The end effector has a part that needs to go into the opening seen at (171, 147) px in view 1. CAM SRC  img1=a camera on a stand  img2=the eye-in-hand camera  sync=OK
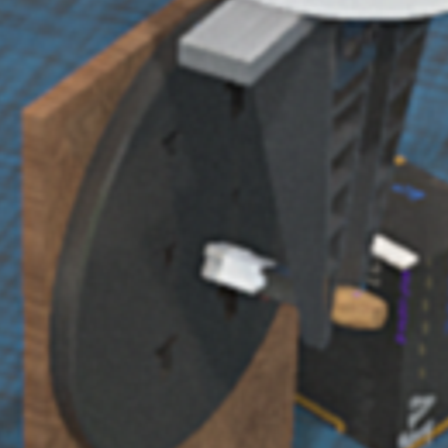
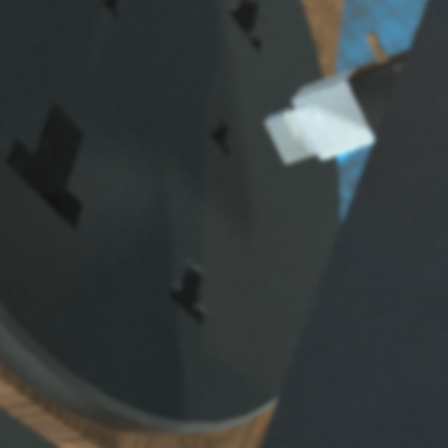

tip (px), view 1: x=210, y=259
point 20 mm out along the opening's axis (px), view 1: x=244, y=173
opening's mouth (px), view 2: x=191, y=288
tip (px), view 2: x=282, y=133
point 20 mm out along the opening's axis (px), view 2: x=310, y=258
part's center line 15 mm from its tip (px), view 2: x=366, y=104
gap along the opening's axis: 11.8 mm
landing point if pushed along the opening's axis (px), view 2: x=220, y=153
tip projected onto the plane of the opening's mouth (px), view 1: x=167, y=243

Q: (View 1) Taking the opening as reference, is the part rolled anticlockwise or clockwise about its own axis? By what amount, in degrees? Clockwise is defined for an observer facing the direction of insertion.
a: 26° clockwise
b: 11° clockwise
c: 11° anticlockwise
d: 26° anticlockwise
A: a

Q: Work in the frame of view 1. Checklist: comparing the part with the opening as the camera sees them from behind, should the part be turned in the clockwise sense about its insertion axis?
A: No

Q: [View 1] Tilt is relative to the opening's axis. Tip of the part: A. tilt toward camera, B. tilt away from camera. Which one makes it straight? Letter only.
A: B

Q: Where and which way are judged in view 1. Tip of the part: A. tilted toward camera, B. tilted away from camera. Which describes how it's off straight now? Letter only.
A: A

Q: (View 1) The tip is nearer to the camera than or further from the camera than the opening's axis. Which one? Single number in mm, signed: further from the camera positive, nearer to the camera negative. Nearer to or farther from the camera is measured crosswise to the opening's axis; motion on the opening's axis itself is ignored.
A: +15.5

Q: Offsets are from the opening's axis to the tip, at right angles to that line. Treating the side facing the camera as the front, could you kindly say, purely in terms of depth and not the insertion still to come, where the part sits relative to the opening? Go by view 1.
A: Behind it

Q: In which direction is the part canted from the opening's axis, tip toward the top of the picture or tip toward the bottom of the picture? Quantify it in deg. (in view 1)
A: down, 1°

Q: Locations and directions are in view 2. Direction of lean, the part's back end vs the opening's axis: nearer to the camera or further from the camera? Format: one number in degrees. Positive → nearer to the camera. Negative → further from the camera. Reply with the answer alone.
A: +2

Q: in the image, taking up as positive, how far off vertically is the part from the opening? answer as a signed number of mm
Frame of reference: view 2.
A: +18.4 mm
